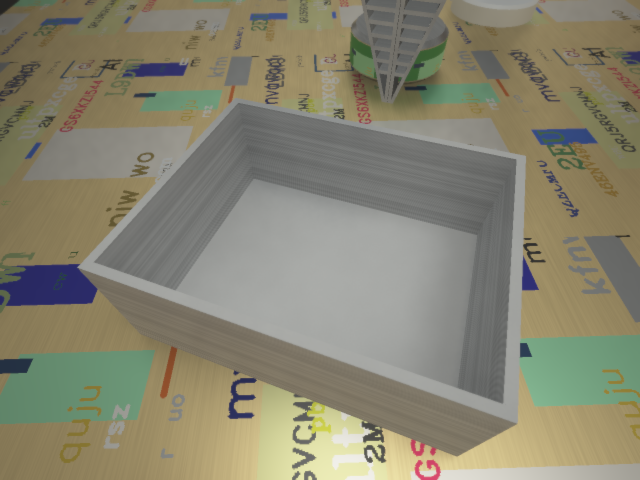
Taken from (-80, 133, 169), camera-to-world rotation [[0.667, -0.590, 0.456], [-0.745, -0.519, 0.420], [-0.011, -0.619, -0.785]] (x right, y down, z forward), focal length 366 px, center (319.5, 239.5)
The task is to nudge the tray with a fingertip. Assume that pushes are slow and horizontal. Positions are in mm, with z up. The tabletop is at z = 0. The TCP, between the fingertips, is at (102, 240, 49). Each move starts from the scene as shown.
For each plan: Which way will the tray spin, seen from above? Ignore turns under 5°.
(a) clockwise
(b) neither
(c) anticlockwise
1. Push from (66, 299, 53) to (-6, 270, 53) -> c
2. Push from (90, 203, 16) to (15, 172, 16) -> a
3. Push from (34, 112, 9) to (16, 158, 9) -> b
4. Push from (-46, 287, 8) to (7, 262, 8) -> a
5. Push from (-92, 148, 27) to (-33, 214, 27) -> a
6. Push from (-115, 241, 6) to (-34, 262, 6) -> a
